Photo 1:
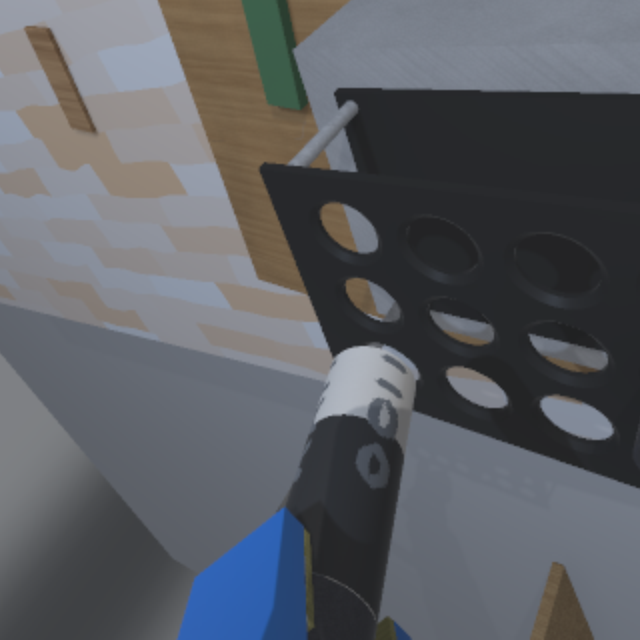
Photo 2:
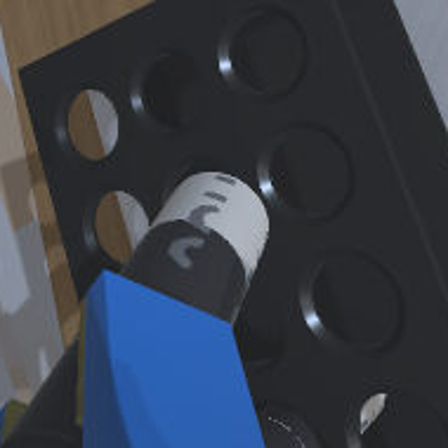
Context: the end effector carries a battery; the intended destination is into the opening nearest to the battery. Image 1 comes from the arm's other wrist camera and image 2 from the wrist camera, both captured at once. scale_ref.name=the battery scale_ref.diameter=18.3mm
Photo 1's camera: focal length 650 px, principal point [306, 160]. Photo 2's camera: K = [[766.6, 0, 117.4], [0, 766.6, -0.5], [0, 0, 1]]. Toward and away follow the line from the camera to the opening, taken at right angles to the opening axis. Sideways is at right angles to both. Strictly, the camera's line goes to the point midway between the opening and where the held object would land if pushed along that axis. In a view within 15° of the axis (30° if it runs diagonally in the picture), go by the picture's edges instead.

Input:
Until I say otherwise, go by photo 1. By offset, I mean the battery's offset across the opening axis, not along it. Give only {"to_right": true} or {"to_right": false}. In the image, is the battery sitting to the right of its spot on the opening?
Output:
{"to_right": true}
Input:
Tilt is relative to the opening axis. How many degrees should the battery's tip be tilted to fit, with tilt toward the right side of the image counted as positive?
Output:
11.9°
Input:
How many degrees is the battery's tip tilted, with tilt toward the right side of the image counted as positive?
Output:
-11.9°
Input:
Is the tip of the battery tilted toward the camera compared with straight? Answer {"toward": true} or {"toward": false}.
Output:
{"toward": false}
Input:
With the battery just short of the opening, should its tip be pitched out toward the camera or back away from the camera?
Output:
Out toward the camera
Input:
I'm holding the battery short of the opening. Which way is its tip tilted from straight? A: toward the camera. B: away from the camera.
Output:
B
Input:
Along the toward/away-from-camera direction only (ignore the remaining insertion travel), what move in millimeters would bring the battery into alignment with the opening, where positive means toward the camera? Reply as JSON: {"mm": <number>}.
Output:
{"mm": -2.1}
